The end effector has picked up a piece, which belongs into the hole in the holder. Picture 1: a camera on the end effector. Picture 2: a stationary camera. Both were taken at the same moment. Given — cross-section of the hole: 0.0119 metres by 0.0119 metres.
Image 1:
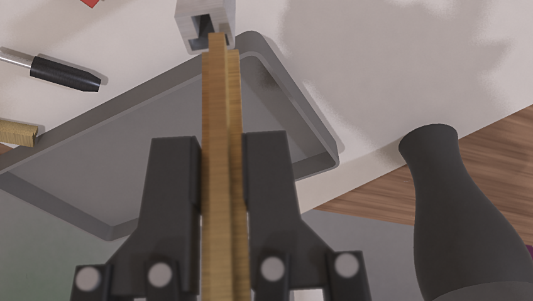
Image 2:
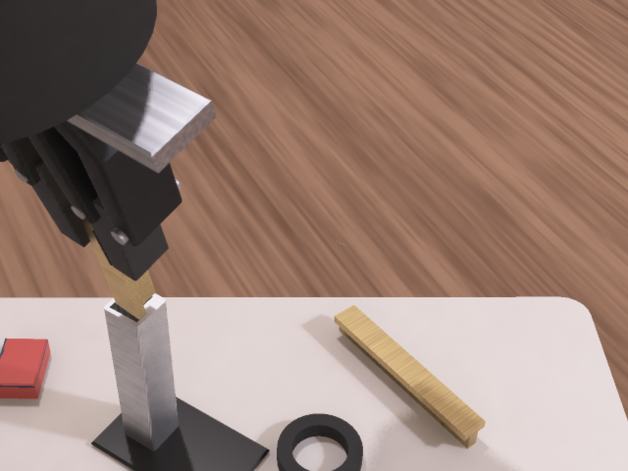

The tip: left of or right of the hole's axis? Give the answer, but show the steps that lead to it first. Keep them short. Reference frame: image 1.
Tip at (218, 45), hole at (205, 32)
Gap along the axis ≈ 5.2 mm
Pushed straight in, it lands at (219, 34)
Its miss has a component of 14.1 px right
Scale that way ≈ 3.42 px/mm
Offset = 14.1 / 3.42 = 4.1 mm
So: Right
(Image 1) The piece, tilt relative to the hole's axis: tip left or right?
Left
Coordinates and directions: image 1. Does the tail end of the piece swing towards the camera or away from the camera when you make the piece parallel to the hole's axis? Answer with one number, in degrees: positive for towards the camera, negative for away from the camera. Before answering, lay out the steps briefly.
If it were straight, the piece would be seen about 38° from end-on
It's seen about 49° from end-on
Its tail end leans 49 - 38 = 11° away from the camera, so its tip points towards the camera
So: 11
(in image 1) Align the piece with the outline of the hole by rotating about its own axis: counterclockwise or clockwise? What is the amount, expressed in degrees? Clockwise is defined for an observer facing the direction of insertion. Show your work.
Across its tip, its midline runs from (200, 47) to (237, 44)
Matched to the hole, that would run from (200, 48) to (237, 42)
So it's rolled about 6° clockwise
So: 6° counterclockwise
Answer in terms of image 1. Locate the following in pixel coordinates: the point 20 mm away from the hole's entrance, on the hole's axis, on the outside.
(201, 78)
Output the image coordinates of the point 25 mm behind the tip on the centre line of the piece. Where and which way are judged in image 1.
(220, 119)
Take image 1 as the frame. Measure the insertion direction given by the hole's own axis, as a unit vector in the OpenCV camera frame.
[-0.03, -0.79, 0.61]
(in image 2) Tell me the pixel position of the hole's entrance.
(135, 303)
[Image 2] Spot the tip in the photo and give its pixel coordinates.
(139, 300)
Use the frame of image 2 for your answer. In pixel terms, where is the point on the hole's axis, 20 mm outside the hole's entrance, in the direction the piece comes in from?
(129, 259)
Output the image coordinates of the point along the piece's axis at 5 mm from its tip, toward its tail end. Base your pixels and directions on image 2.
(136, 291)
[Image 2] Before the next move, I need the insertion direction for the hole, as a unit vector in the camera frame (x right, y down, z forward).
[-0.03, 0.75, 0.66]
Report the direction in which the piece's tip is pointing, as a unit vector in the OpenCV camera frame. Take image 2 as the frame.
[0.07, 0.62, 0.78]
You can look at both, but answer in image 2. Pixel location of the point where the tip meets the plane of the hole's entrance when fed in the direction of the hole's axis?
(140, 311)
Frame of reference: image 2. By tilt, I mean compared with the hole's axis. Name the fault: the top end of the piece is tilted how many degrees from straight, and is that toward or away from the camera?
8 degrees toward the camera
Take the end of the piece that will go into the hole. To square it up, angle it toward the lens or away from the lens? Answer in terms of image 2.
Toward the lens
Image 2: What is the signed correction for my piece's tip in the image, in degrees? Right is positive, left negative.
-8°
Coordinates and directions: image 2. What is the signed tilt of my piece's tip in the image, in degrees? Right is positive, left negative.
8°
